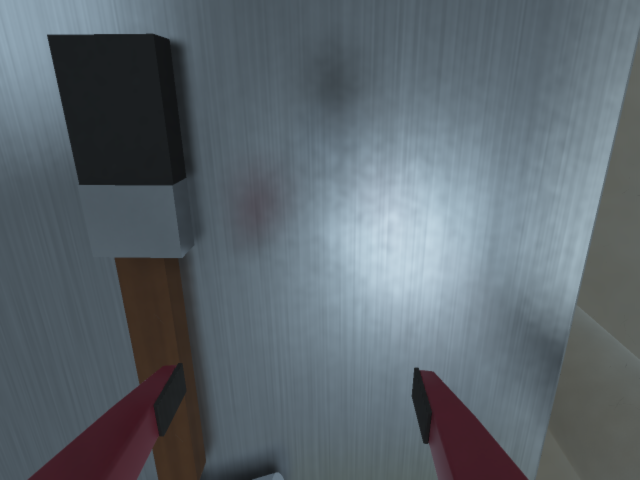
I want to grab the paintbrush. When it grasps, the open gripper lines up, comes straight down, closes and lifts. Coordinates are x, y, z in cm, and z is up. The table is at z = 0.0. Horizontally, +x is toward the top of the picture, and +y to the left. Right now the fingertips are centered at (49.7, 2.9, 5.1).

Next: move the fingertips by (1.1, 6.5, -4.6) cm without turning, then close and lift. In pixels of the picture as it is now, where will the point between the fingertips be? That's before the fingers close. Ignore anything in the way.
(138, 271)

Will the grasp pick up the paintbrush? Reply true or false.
true

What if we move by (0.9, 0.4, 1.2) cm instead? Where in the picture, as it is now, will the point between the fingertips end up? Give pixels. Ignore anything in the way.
(275, 382)
